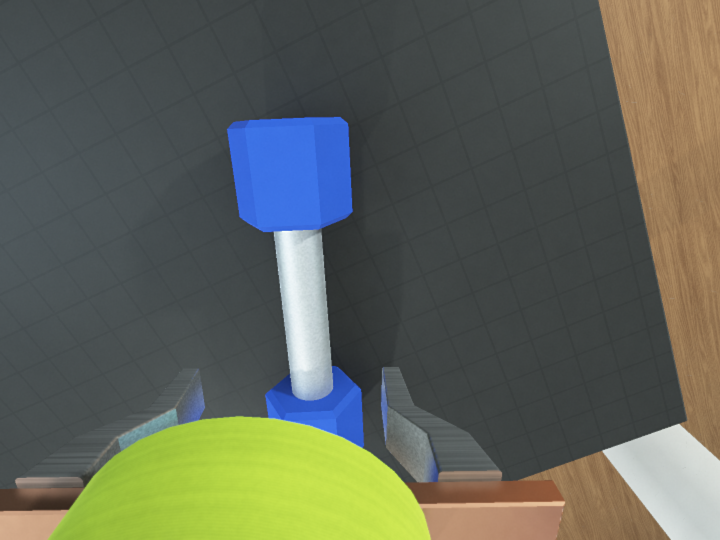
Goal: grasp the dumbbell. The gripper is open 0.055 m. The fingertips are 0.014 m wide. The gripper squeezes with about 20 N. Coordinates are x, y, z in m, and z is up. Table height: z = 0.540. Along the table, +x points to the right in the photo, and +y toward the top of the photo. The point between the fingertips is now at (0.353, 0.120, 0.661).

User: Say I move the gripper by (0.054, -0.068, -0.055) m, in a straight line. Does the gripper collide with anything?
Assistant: No.

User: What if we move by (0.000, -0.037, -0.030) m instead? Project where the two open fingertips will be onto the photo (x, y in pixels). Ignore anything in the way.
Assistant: (239, 419) and (374, 418)

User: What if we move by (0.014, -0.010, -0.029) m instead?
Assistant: (268, 364) and (412, 363)

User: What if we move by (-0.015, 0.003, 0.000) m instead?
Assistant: (151, 381) and (333, 379)

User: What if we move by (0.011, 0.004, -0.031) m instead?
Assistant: (258, 328) and (404, 328)
